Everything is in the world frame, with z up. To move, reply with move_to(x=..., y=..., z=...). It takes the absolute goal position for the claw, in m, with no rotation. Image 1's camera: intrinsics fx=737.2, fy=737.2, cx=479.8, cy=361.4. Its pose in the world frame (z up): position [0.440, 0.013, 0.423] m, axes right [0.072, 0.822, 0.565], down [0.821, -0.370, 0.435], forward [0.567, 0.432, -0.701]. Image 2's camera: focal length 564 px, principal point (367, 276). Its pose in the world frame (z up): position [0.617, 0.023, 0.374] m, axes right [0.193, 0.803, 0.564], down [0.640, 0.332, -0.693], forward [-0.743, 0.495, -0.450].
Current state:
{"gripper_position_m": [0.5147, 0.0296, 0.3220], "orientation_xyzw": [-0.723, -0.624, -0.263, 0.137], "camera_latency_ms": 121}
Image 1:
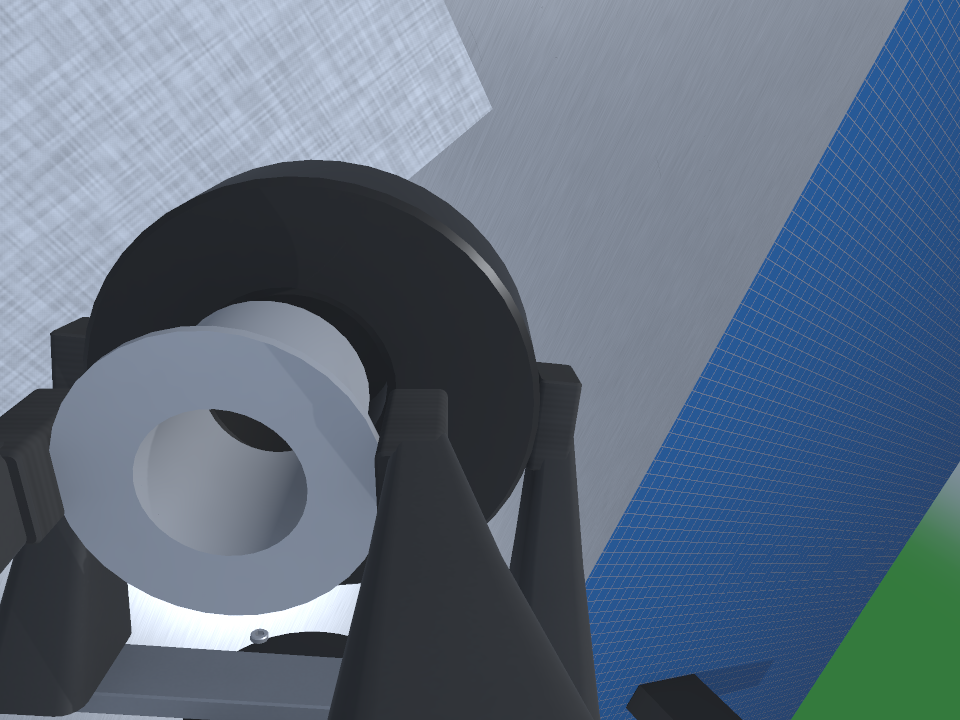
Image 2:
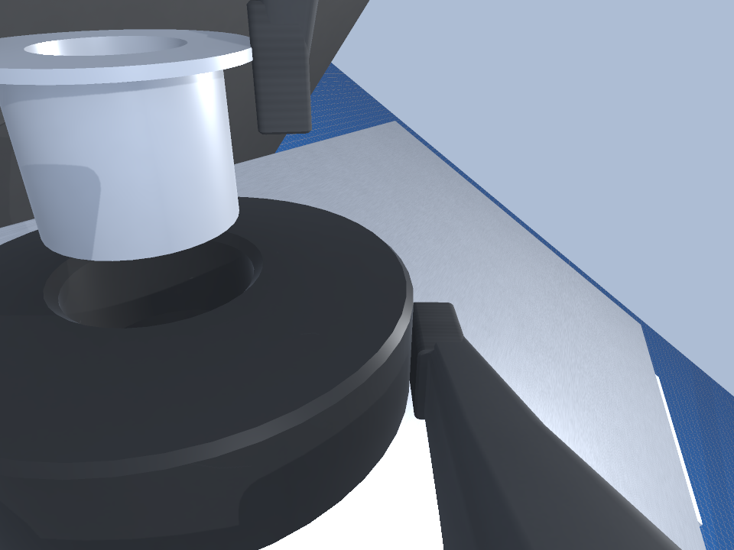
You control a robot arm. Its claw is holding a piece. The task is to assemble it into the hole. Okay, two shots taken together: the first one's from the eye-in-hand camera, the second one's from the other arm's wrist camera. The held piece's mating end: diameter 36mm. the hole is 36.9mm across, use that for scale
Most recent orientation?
[-0.723, -0.624, -0.263, 0.137]
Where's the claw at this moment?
[0.5147, 0.0296, 0.3220]
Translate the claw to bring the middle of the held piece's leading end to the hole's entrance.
move_to(x=0.5198, y=0.0356, z=0.3151)
